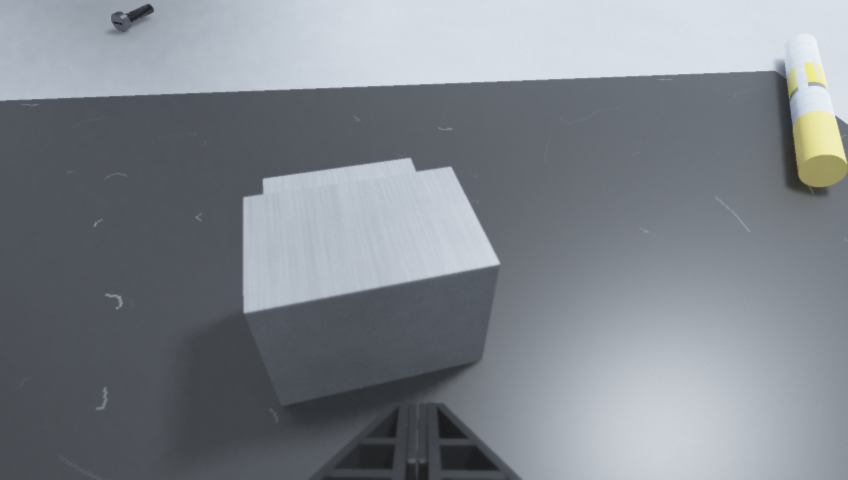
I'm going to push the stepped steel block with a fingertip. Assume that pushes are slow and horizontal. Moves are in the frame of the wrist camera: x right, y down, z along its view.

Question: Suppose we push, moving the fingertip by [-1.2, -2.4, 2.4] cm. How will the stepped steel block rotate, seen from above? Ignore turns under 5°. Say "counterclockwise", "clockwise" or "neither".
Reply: neither
